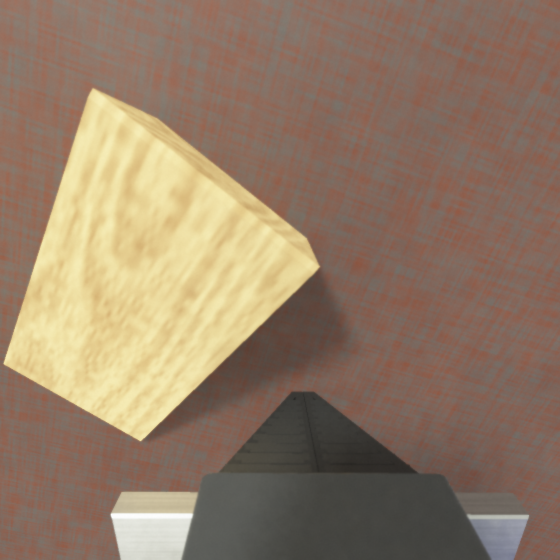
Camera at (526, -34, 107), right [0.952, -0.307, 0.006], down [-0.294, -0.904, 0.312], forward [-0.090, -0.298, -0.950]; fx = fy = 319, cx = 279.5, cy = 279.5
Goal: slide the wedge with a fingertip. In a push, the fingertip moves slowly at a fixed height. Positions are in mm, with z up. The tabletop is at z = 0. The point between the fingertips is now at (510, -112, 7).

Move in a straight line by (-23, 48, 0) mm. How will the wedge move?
It slides along with almost no turn.
